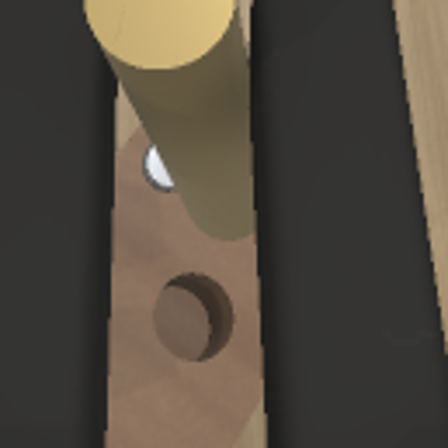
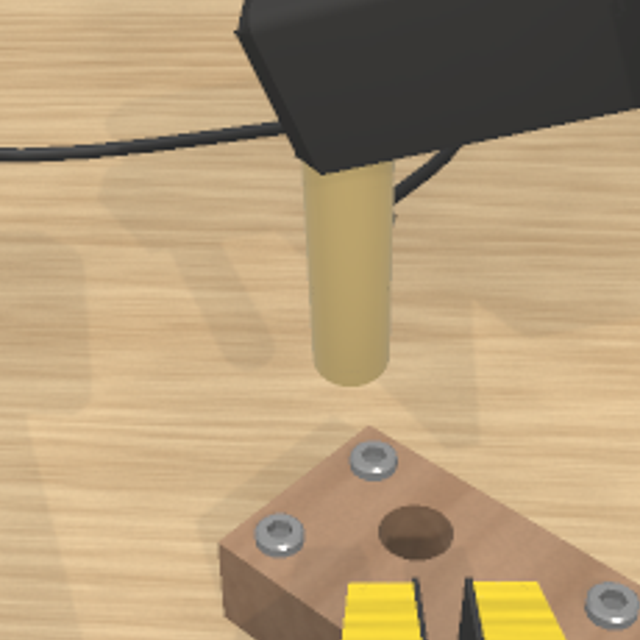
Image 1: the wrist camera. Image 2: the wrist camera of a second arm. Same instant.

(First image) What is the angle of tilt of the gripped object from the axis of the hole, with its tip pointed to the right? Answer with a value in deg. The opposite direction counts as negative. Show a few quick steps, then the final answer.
Tip at (228, 195)
50 mm back along its center line: (184, 67)
If it were straight, that would be at (393, 63)
The difference has a component of 201.7 px to the left
At about 14.7 px/mm, that's 201.7 / 14.7 = 13.7 mm
Its tail end leans asin(13.7 / 50) = 16° that way, so its tip points to the right
Final answer: +16
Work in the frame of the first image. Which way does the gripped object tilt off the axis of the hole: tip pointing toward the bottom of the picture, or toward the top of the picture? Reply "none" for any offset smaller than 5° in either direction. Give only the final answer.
none
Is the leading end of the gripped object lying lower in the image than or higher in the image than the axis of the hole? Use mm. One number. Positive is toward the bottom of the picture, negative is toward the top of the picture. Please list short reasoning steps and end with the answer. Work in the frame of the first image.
Tip at (228, 195), hole at (193, 316)
Gap along the axis ≈ 30.2 mm
Pushed straight in, it lands at (171, 241)
Its miss has a component of 74.8 px toward the top of the picture
Scale that way ≈ 9.25 px/mm
Offset = 74.8 / 9.25 = 8.1 mm
Final answer: -8.1
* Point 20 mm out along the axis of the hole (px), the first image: (232, 297)
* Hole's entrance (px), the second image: (415, 532)
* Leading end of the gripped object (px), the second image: (351, 354)
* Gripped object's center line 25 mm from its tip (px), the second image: (348, 204)
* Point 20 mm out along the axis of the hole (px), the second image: (422, 413)
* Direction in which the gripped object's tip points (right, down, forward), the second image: [0.07, 0.51, 0.86]
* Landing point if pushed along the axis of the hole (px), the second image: (349, 542)
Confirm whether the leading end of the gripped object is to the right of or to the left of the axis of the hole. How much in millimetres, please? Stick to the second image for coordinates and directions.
Left, 8.2 mm
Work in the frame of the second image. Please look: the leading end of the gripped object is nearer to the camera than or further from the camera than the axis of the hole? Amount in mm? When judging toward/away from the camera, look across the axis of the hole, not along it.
Nearer, 2.1 mm
